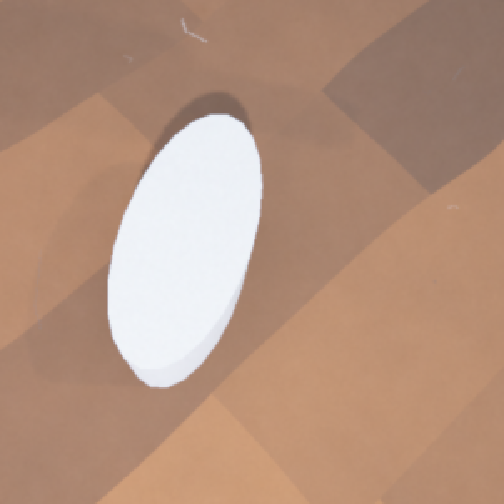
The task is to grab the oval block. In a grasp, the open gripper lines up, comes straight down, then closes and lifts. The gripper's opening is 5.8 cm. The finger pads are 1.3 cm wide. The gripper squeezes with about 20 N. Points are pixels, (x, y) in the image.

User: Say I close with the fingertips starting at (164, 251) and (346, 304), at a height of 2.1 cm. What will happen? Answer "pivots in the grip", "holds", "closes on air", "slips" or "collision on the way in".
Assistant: collision on the way in
